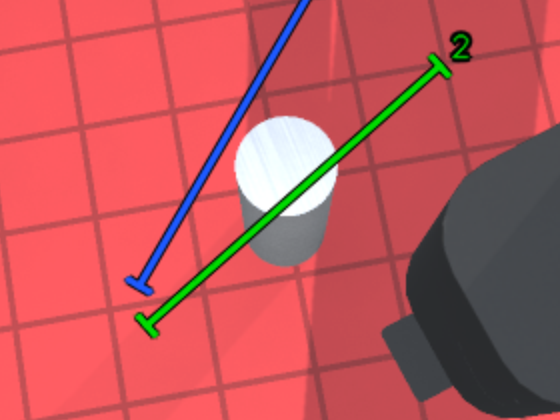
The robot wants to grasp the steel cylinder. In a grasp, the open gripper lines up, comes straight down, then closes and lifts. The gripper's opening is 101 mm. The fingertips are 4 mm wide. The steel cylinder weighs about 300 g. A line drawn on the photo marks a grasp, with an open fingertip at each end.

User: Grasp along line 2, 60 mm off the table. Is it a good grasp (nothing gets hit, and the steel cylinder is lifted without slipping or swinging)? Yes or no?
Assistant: Yes
